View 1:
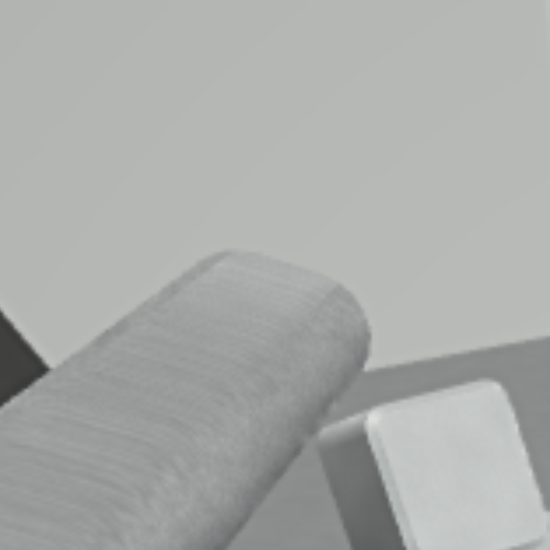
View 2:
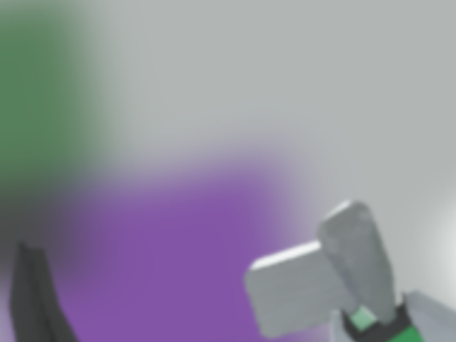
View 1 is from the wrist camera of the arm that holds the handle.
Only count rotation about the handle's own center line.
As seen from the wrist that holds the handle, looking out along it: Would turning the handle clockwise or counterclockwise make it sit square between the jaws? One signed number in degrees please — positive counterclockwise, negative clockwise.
20
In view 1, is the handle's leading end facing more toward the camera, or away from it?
away
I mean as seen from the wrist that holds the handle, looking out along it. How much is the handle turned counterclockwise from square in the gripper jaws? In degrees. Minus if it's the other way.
-20
